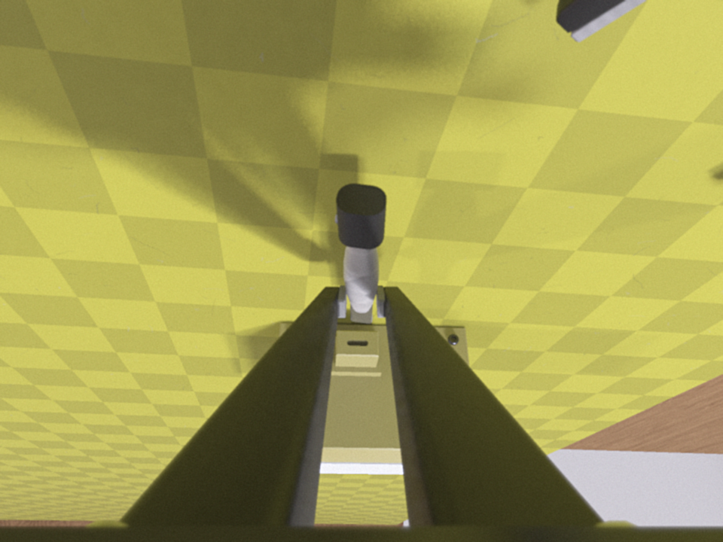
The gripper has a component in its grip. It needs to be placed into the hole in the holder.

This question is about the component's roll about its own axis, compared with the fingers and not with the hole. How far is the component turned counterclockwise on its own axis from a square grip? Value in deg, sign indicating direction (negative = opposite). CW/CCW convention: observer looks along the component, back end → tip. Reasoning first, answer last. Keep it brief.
Across its tip, its midline runs from (350, 318) to (372, 321)
Square in the fingers, that would run from (350, 320) to (372, 320)
So it's rolled about 8° clockwise
So: -8
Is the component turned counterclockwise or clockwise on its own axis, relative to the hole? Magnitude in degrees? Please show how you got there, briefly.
Across its tip, its midline runs from (350, 318) to (372, 321)
Matched to the hole, that would run from (350, 320) to (372, 320)
So it's rolled about 8° clockwise
So: 8° clockwise
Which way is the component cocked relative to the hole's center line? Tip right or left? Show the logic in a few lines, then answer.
Tip at (361, 320)
50 mm back along its center line: (361, 230)
If it were straight, that would be at (376, 230)
The difference has a component of 14.7 px left
At about 4.28 px/mm, that's 14.7 / 4.28 = 3.4 mm
Its back end leans asin(3.4 / 50) = 4° that way, so its tip points right
So: right
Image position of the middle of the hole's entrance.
(357, 342)
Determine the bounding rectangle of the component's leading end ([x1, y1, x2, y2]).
[350, 316, 372, 323]
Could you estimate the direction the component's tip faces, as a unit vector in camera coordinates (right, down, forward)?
[0.00, 0.50, 0.87]
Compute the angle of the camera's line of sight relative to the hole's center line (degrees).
23
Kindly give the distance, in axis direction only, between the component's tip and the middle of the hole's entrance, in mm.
18.7
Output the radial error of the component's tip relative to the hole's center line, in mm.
0.0
